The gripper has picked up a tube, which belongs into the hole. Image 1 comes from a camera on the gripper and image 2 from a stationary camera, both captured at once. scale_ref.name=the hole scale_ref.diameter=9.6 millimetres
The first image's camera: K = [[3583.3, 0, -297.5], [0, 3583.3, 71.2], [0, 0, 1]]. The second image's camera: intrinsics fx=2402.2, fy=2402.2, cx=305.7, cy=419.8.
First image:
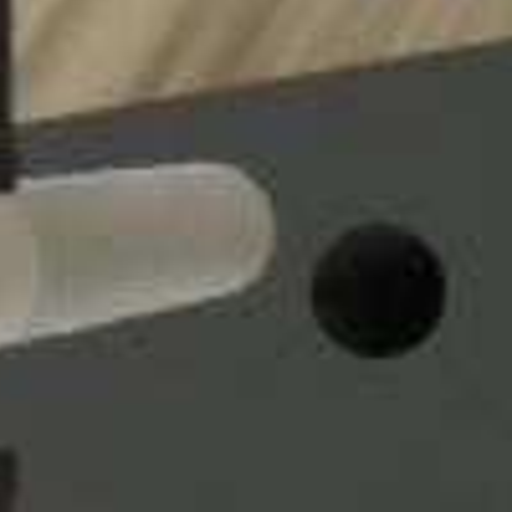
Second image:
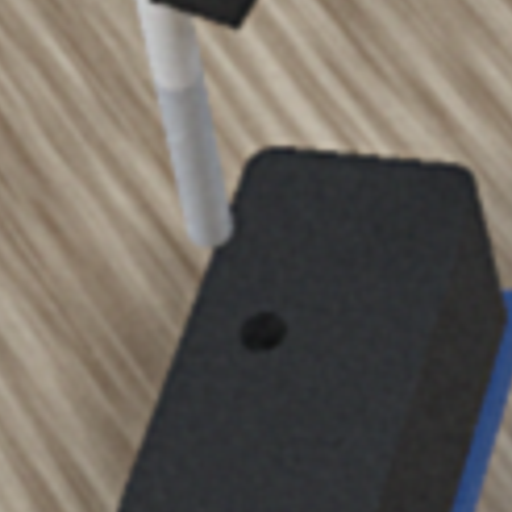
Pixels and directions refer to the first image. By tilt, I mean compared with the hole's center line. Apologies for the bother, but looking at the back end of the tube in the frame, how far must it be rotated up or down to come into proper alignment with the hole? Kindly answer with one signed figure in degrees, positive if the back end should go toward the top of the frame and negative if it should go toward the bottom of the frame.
+8.7°
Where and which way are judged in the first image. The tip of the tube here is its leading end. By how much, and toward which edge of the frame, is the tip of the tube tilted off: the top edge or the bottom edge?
8.7° toward the top edge
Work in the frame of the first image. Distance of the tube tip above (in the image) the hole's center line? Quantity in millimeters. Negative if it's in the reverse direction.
0.3
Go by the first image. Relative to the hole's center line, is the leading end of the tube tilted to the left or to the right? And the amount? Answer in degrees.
Right, 1.6 degrees
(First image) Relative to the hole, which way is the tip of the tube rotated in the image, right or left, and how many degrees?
Right, 1.6 degrees
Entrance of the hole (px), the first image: (378, 290)
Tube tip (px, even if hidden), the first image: (212, 229)
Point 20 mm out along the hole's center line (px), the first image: (319, 260)
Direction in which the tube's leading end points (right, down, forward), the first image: [0.39, 0.00, 0.92]
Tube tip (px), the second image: (210, 230)
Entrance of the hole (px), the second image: (262, 332)
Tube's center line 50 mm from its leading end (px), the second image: (175, 62)
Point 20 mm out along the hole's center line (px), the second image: (239, 271)
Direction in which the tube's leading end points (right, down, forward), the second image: [0.08, 0.48, 0.88]
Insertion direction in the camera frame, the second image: [0.20, 0.54, 0.82]
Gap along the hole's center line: 36.4 mm
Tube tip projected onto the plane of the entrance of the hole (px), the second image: (255, 344)
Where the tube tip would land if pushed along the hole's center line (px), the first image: (333, 287)
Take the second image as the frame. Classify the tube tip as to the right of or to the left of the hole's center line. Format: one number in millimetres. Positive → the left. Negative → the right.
2.3
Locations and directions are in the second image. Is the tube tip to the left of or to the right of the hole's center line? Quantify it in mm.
Left, 2.3 mm
